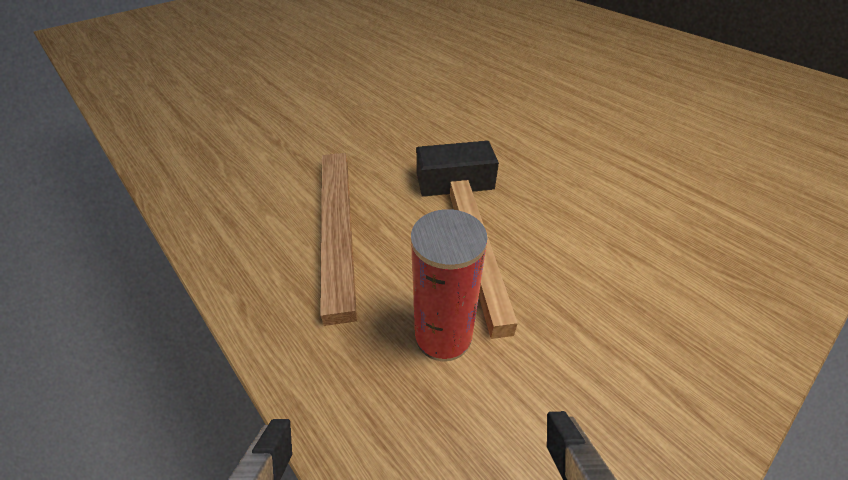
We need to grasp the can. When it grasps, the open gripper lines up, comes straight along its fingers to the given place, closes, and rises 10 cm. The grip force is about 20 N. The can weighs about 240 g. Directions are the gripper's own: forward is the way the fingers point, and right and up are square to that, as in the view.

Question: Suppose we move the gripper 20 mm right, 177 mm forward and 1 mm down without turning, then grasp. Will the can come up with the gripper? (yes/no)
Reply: yes
